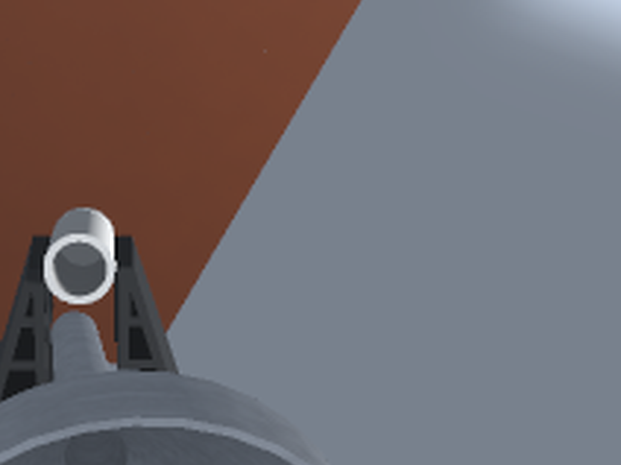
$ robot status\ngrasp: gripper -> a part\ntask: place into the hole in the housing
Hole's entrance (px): (79, 269)
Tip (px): (74, 333)
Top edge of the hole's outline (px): (78, 241)
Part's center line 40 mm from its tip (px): (93, 438)
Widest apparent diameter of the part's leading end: 45 px
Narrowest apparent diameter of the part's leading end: 42 px
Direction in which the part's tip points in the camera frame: [-0.10, -0.35, 0.93]
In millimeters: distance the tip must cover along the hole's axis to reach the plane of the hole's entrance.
Hard to tell from nearly end-on: roughly 25 to 46 mm. A look from the side would help.
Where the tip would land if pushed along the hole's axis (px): (79, 287)
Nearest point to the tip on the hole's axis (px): (73, 310)
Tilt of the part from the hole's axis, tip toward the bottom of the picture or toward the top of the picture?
Up
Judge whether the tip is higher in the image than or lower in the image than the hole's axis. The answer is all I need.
Lower
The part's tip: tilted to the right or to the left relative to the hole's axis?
Left
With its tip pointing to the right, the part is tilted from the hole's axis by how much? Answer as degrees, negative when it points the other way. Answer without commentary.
-5
